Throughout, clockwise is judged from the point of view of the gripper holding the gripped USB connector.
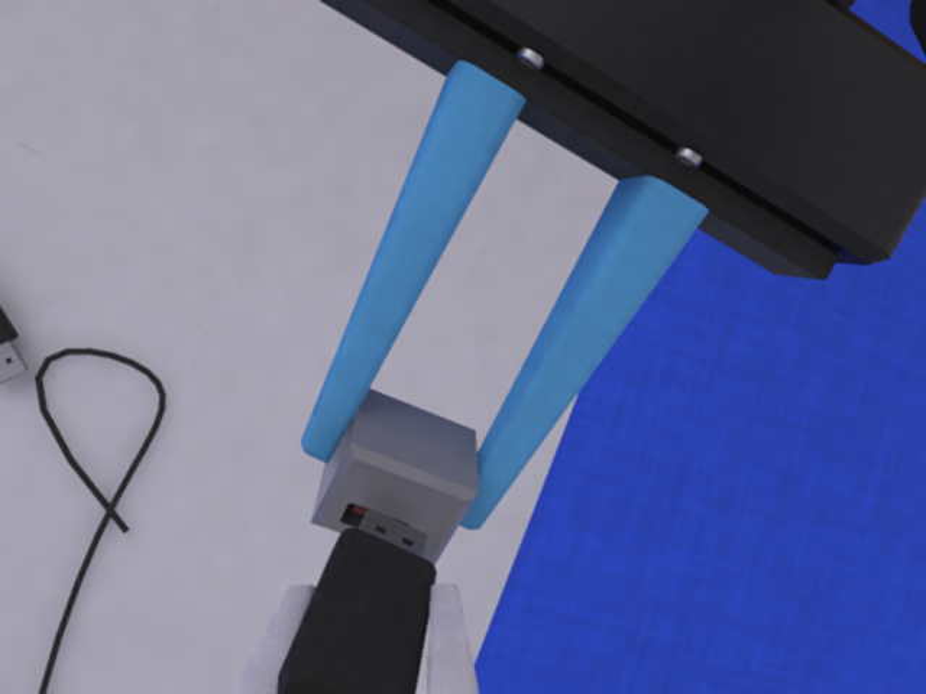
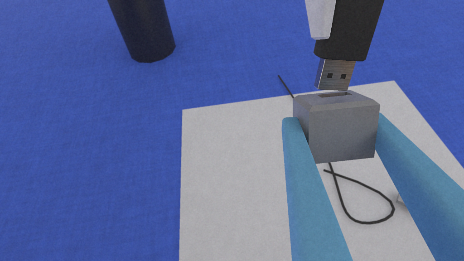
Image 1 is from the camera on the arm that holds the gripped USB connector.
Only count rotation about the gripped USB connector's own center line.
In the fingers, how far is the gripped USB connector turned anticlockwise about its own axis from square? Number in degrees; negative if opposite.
-26

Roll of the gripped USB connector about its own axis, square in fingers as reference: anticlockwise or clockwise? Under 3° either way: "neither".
clockwise
